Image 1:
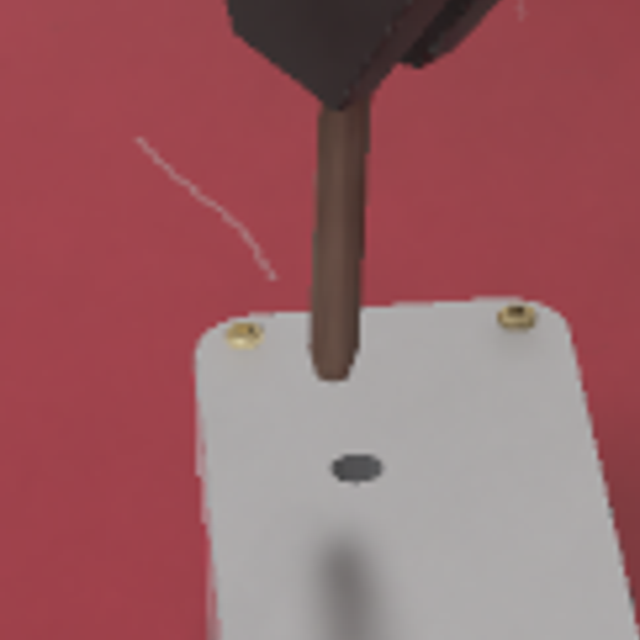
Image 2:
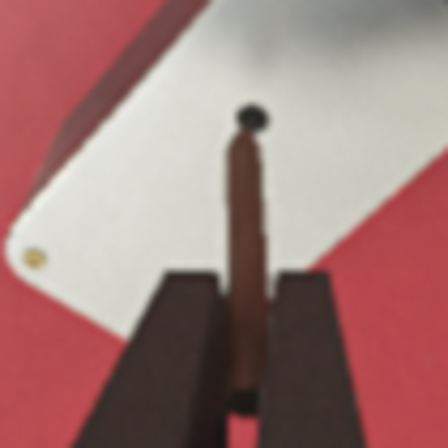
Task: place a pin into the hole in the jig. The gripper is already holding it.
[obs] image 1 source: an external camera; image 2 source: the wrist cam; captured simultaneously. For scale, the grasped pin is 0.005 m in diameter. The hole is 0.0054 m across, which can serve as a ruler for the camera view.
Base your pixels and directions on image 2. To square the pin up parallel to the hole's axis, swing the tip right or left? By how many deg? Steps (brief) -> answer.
Tip at (243, 139)
30 mm back along its center line: (247, 282)
If it were straight, that would be at (217, 282)
The difference has a component of 29.5 px right
At about 8.98 px/mm, that's 29.5 / 8.98 = 3.3 mm
Its tail end leans asin(3.3 / 30) = 6° that way, so its tip points left
Answer: right, 6°

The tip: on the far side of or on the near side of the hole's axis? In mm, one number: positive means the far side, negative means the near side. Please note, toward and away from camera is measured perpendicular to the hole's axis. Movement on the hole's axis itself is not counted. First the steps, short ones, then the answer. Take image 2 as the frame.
Image 2: tip at (243, 139), hole at (252, 119)
Image 1: tip at (332, 374), hole at (356, 468)
Let g be the gap along the axis, d the offset away from image 2's camera, and s the offset to the right in image 2
s ≈ -0.7 mm
In image 2 it looks 2.9 mm out along the axis: 0.53 g + 0.85 d = 2.9
In image 1 it looks 9.3 mm out along the axis: 0.85 g - 0.44 d + 0.29 s = 9.3
Solving: g = 9.8 mm, d = -2.7 mm
Answer: -2.7
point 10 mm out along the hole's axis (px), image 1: (353, 381)
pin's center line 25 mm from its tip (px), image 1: (343, 141)
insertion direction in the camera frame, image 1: [0.03, 0.86, 0.51]
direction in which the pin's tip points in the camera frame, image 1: [-0.04, 0.90, 0.44]
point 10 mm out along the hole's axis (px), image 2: (246, 157)
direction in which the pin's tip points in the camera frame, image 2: [-0.11, -0.63, 0.77]
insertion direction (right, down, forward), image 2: [0.00, -0.64, 0.77]
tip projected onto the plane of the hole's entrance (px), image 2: (250, 102)
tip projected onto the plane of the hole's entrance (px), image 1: (335, 459)
